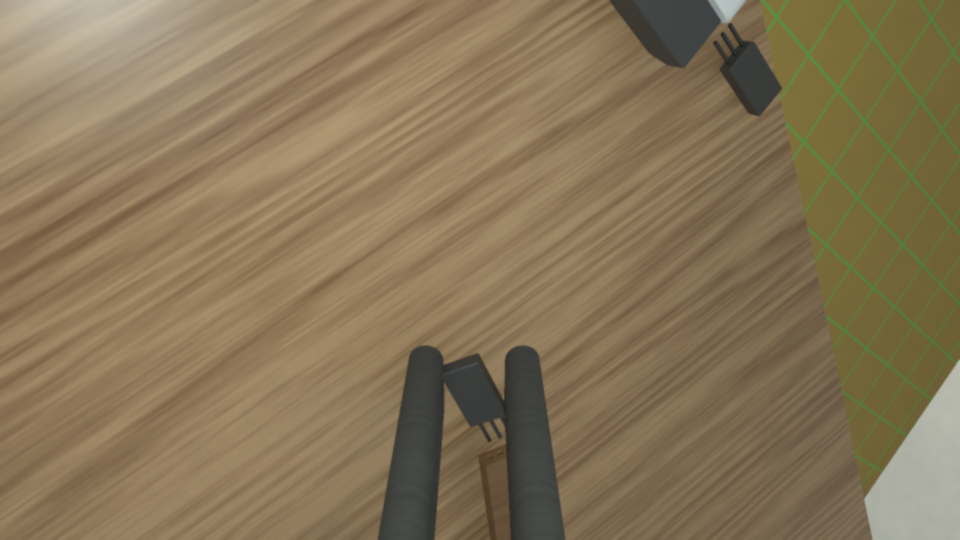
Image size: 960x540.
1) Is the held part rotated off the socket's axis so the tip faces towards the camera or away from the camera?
away

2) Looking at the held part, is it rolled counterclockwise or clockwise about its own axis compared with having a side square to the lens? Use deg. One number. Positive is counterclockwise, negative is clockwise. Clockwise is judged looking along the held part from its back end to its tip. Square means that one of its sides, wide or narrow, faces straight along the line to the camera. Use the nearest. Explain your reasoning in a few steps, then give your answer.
Across its tip, its midline runs from (488, 441) to (512, 433)
Square to the camera, that would run from (489, 444) to (511, 430)
So it's rolled about 18° clockwise
=> -18

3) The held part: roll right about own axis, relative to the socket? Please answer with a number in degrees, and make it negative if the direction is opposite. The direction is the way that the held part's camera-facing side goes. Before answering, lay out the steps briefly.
Across its tip, its midline runs from (488, 441) to (512, 433)
Matched to the socket, that would run from (489, 445) to (510, 429)
So it's rolled about 27° left
=> -27

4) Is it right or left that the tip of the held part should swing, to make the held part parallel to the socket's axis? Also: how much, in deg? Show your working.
Tip at (500, 437)
20 mm back along its center line: (465, 374)
If it were straight, that would be at (490, 362)
The difference has a component of 26.8 px left
At about 4.73 px/mm, that's 26.8 / 4.73 = 5.7 mm
Its back end leans asin(5.7 / 20) = 17° that way, so its tip points right
=> left, 17 degrees

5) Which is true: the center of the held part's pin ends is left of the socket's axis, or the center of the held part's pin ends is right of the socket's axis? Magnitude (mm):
right, 0.5 mm
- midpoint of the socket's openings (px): (500, 452)
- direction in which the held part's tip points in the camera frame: [0.38, 0.78, 0.50]
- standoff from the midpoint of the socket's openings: 3.8 mm
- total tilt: 17 degrees
